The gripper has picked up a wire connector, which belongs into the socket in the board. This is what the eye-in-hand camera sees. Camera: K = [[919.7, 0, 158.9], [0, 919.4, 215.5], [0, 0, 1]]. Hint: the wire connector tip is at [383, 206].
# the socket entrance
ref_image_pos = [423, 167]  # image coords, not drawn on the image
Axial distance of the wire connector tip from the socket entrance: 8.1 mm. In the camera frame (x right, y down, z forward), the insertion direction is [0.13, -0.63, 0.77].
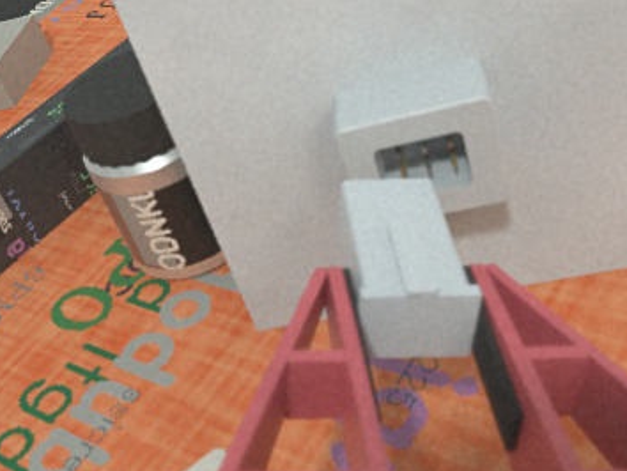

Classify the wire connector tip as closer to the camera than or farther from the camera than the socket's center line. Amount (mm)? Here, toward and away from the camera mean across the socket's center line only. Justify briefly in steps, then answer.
Tip at [383, 206], socket at [423, 167]
Gap along the axis ≈ 8.1 mm
Pushed straight in, it lands at [380, 176]
Its miss has a component of 2.8 px farther from the camera
Scale that way ≈ 4.84 px/mm
Offset = 2.8 / 4.84 = 0.6 mm
=> Farther, 0.6 mm
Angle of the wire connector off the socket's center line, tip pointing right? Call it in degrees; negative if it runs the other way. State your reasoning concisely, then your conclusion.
Tip at [383, 206]
20 mm back along its center line: [406, 289]
If it were straight, that would be at [391, 292]
The difference has a component of 14.9 px right
At about 7.19 px/mm, that's 14.9 / 7.19 = 2.1 mm
Its back end leans asin(2.1 / 20) = 6° that way, so its tip points left
=> -6
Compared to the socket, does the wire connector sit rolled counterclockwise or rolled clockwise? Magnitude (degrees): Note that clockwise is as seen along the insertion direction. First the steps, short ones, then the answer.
Across its tip, its midline runs from [338, 207] to [427, 205]
Matched to the socket, that would run from [339, 218] to [427, 194]
So it's rolled about 18° clockwise
=> Clockwise, 18 degrees
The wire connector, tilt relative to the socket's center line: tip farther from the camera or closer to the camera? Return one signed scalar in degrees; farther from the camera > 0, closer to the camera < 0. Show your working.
If it were straight, the wire connector would be seen about 38° from end-on
It's seen about 38° from end-on
Its back end leans 38 - 38 = 0°
=> 0
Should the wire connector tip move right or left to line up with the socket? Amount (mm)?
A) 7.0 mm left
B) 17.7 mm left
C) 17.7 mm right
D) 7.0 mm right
D
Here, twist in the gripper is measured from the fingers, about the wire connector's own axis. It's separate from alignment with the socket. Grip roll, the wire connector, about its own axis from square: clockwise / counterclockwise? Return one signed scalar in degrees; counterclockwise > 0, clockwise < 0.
0
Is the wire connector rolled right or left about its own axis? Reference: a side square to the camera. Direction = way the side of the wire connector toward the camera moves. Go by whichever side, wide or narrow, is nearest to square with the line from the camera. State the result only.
Right
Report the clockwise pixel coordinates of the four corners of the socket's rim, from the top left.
[371, 150], [462, 130], [474, 184], [386, 202]
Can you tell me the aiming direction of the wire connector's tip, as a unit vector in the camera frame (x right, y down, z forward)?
[0.03, -0.60, 0.80]
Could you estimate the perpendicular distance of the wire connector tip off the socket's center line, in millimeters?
7.0 mm
